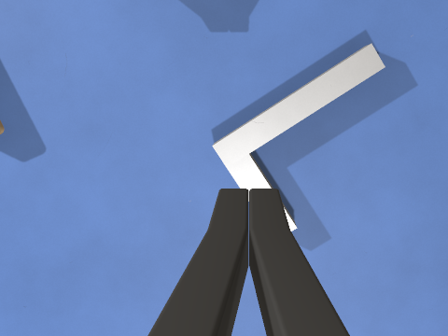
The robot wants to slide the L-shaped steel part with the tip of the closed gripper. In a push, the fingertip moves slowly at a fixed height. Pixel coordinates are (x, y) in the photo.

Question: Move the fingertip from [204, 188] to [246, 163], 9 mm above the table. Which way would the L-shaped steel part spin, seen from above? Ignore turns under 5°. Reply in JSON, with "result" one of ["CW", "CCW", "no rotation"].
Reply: {"result": "no rotation"}
